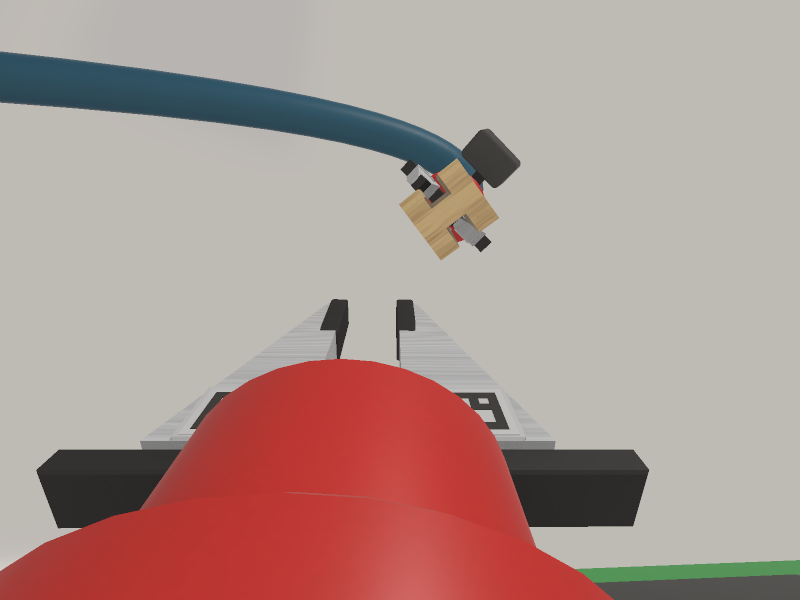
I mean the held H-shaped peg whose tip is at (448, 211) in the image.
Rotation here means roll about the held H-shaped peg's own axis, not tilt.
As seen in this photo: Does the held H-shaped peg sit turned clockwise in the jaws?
yes
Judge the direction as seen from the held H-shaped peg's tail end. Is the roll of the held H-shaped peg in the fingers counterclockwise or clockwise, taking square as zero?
counterclockwise
